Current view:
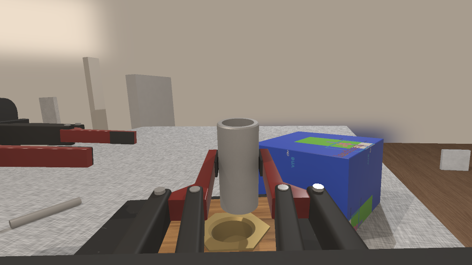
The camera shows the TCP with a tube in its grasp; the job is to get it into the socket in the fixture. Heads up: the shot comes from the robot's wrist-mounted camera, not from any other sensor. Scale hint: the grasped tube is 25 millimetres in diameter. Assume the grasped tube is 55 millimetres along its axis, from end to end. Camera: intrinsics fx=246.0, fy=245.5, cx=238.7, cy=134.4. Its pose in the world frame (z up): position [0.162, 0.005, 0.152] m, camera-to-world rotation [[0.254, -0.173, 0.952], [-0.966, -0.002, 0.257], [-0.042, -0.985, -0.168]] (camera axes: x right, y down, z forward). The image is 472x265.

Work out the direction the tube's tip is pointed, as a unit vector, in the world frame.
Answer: [0.13, 0.06, -0.99]
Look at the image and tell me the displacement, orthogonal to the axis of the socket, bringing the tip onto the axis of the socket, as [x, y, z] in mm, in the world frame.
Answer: [-3.8, 4.8, 0.0]
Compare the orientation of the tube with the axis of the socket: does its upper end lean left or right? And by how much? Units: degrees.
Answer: Right, 1.2 deg
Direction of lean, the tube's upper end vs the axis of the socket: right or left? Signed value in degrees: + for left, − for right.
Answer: -1.2
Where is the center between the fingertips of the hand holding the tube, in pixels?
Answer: (238, 156)
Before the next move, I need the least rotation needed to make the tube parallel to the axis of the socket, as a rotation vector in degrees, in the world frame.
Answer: [-4, 7, 0]
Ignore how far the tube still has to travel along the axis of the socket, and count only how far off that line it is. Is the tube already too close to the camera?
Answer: No
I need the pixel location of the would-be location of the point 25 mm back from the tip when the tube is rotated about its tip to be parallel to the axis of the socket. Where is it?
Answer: (237, 166)
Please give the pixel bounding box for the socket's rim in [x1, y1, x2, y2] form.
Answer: [211, 217, 252, 240]
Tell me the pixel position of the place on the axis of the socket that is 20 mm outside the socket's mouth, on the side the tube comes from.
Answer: (230, 199)
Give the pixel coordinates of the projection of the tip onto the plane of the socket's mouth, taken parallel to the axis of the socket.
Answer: (240, 225)
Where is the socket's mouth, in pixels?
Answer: (231, 228)
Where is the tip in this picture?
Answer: (239, 203)
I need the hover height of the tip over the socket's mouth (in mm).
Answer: 16 mm
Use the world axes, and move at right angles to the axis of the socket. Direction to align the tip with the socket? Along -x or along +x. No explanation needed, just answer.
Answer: -x
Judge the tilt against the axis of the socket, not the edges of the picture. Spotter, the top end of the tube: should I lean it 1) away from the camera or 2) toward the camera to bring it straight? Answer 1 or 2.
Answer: 1
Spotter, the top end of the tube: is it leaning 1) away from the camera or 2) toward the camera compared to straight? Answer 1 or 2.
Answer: 2
